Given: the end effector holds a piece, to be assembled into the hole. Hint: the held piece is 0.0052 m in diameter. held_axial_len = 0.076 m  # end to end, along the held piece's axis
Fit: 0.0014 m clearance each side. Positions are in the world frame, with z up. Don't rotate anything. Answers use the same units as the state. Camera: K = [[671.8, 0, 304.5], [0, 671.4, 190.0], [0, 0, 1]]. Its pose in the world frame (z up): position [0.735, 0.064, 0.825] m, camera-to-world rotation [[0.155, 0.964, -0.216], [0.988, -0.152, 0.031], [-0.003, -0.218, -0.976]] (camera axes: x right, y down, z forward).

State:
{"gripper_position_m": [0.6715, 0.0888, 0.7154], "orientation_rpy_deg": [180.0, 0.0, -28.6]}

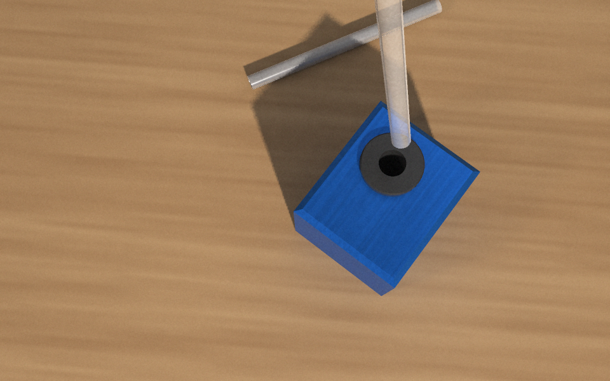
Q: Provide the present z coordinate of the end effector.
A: 0.7154
